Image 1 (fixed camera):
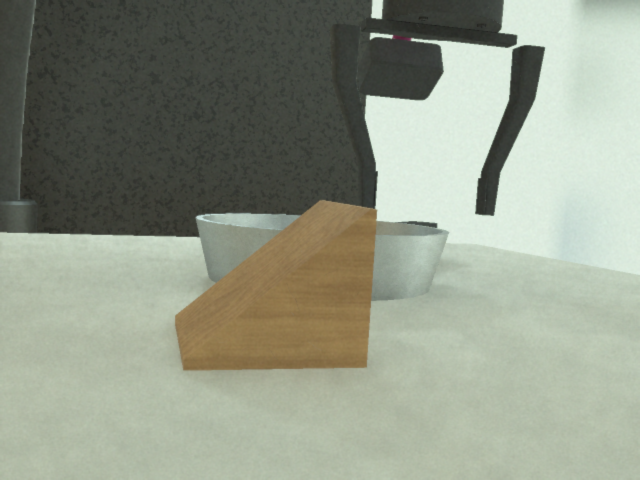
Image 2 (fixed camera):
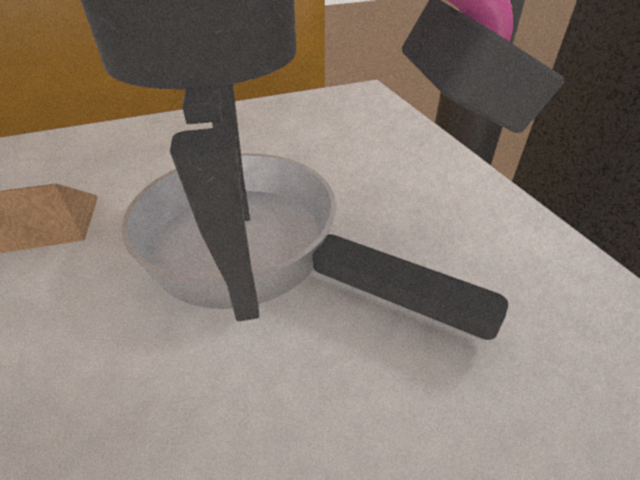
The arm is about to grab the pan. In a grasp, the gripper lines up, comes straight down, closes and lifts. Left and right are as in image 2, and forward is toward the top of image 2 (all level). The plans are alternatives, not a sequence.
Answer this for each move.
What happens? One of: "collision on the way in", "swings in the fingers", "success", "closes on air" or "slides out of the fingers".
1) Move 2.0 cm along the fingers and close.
swings in the fingers
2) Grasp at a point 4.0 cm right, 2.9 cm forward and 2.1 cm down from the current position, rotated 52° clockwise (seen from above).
collision on the way in
